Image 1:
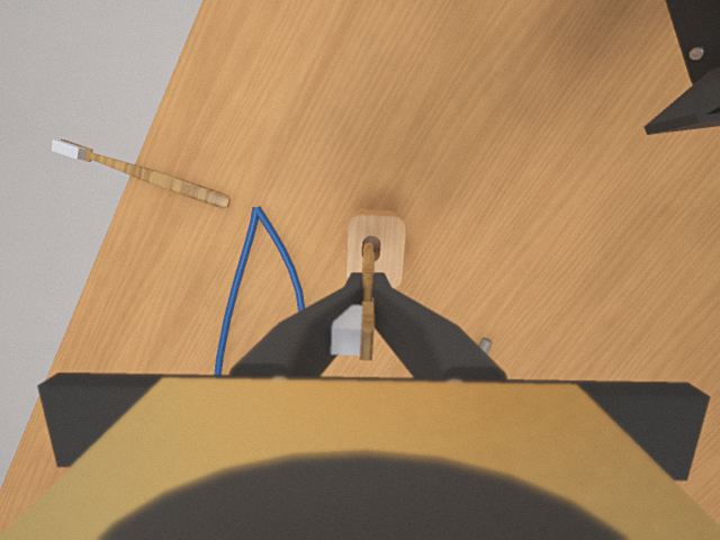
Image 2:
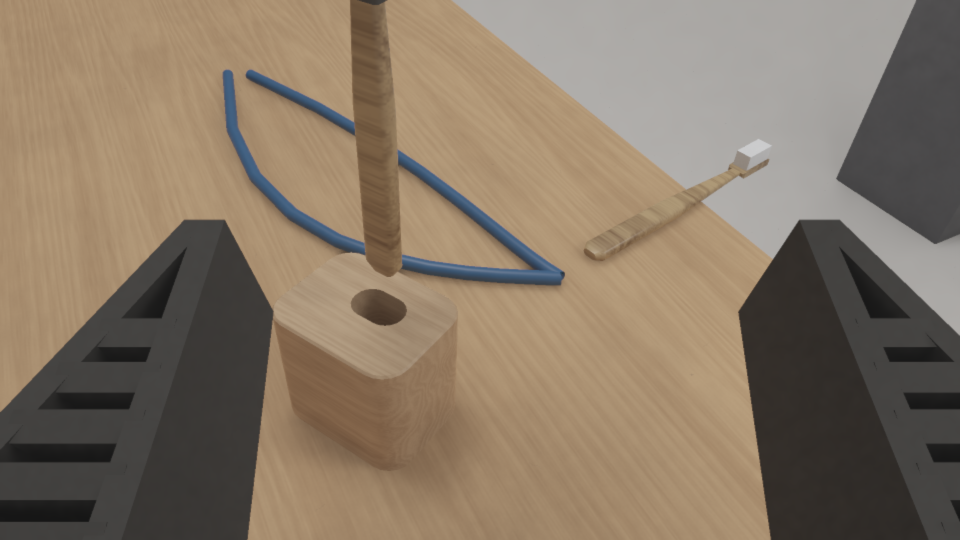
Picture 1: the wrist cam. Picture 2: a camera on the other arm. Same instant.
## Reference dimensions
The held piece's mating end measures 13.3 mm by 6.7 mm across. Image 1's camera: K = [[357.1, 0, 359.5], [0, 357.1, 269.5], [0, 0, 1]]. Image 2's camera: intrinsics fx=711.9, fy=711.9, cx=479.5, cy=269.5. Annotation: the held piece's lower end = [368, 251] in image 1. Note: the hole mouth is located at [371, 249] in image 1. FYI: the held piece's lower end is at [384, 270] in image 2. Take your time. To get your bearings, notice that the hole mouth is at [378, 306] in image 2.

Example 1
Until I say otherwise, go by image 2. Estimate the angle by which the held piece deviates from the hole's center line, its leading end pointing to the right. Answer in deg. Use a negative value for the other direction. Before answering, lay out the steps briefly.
Leading end at [384, 270]
50 mm back along its center line: [376, 138]
If it were straight, that would be at [376, 138]
The difference has a component of 0.1 px to the left
At about 3.56 px/mm, that's 0.1 / 3.56 = 0.0 mm
Its rear end leans asin(0.0 / 50) = 0° that way
Answer: 0
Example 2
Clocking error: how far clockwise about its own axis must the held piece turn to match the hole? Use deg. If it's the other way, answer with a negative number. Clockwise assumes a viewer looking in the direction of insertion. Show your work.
Across its leading end, its midline runs from [375, 265] to [393, 275]
Matched to the hole, that would run from [375, 265] to [393, 275]
So it's rolled about 0°
Answer: 0
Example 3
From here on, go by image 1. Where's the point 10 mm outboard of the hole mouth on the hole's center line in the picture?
[371, 251]
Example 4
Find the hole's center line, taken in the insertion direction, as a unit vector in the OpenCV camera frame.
[0.02, -0.25, 0.97]
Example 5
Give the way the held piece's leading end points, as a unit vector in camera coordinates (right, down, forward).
[0.03, -0.25, 0.97]
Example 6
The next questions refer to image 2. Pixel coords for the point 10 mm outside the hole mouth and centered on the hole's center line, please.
[377, 285]
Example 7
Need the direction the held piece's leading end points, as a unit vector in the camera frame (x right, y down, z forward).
[-0.04, 0.75, 0.66]
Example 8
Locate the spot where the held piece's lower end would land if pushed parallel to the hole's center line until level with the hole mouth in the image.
[386, 305]
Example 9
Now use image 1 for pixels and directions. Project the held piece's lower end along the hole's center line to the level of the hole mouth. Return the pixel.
[368, 246]
